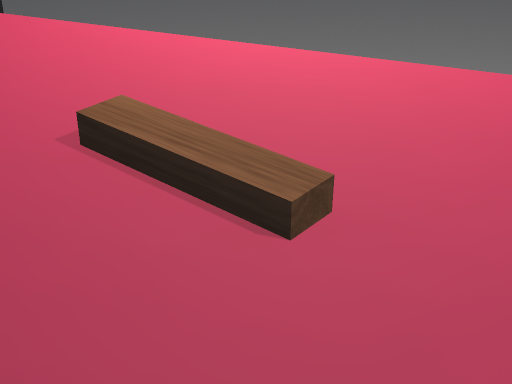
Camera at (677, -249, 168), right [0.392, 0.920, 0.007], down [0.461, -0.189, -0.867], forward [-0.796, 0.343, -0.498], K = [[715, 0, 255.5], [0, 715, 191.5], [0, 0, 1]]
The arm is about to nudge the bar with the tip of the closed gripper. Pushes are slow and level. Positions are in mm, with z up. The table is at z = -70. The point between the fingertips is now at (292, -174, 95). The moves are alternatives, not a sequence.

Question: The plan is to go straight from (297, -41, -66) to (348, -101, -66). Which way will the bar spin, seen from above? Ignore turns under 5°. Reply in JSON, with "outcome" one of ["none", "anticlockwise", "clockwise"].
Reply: {"outcome": "clockwise"}

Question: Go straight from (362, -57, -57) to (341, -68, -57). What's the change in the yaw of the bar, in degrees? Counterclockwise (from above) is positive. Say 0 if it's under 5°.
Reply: 0

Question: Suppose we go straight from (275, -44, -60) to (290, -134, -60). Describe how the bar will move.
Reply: It slides, and turns clockwise by about 35° (seen from above).

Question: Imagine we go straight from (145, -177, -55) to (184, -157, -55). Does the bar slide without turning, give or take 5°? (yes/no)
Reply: yes

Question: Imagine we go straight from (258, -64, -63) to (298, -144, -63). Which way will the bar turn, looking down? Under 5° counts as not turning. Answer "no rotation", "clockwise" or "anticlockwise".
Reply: clockwise

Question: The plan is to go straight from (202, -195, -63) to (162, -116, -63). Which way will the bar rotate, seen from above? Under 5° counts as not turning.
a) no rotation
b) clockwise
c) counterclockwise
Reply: b

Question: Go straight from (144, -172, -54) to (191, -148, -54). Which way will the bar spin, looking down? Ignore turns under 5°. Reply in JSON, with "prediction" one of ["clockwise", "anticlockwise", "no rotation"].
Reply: {"prediction": "no rotation"}

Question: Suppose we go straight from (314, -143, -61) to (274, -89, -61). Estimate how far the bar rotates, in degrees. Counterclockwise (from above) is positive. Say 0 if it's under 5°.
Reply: 25

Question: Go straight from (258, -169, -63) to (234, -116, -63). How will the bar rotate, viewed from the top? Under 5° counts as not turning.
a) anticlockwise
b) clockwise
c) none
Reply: b

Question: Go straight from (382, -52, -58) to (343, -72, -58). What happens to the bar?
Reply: It slides along with almost no turn.

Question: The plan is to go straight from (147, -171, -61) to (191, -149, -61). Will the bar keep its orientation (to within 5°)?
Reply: Yes.
